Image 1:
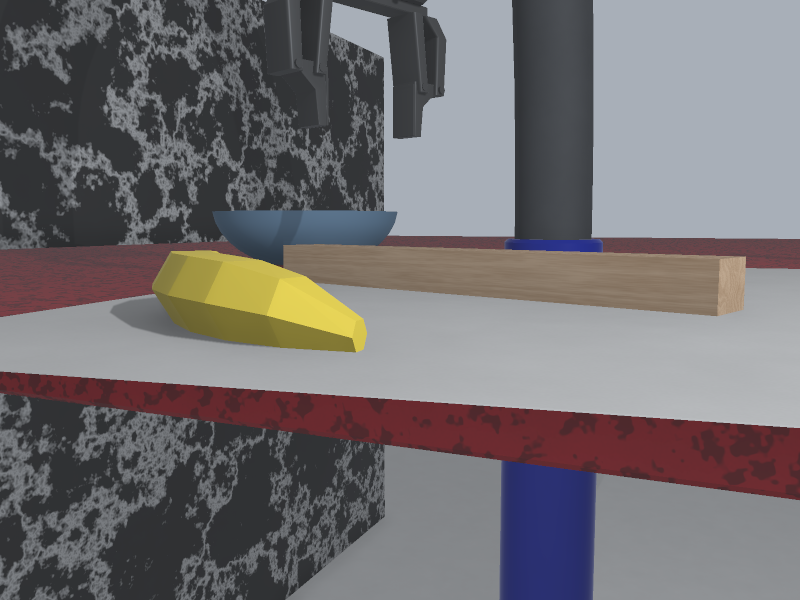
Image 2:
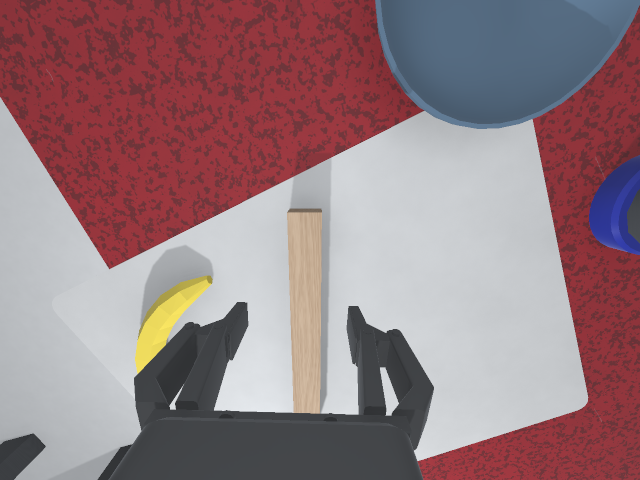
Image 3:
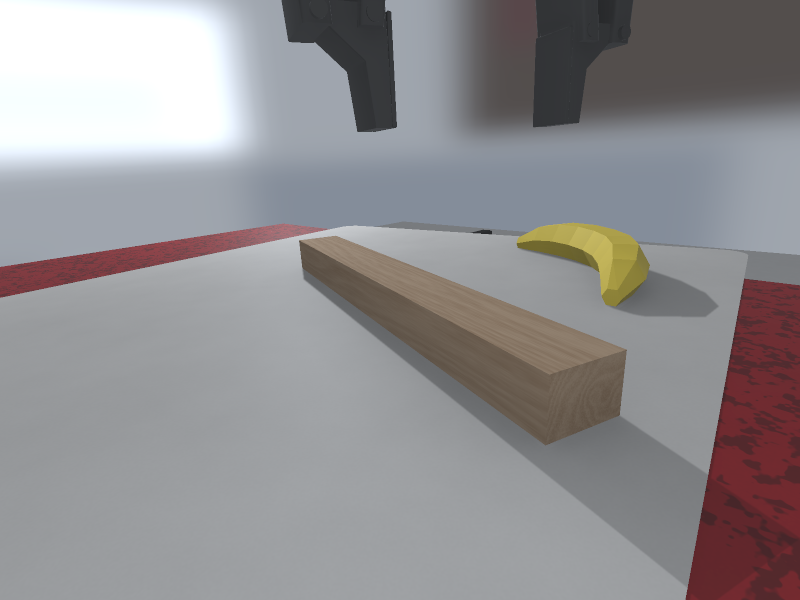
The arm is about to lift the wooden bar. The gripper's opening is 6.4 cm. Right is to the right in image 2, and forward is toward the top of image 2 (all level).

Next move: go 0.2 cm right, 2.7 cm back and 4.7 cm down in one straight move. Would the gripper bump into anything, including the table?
No
